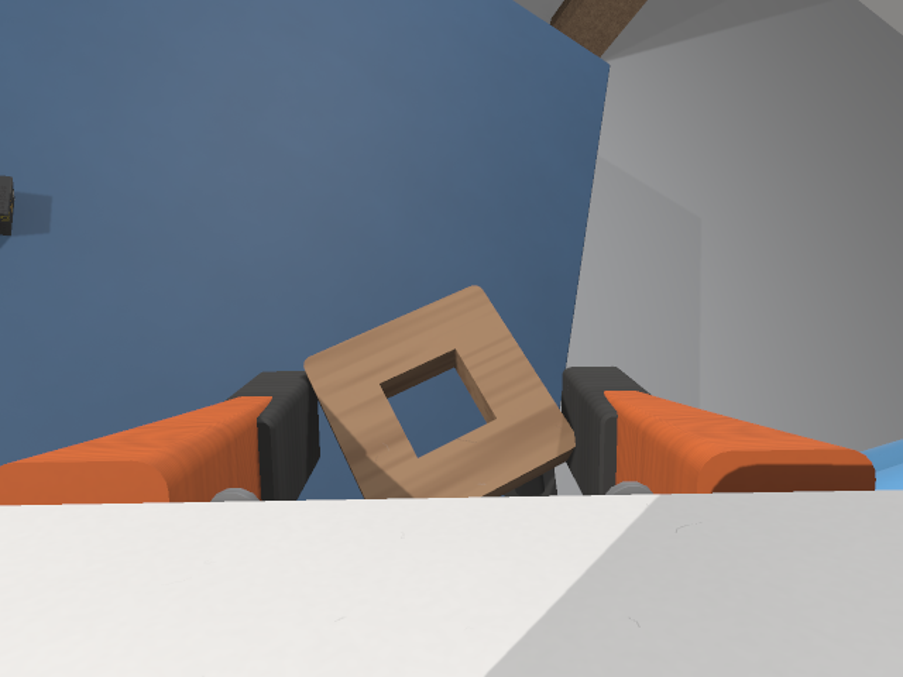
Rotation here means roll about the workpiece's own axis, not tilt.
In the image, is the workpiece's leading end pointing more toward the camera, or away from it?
Away
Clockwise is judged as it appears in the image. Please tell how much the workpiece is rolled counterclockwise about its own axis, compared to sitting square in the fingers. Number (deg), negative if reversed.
27
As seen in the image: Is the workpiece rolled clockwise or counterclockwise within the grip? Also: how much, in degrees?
Counterclockwise, 27°
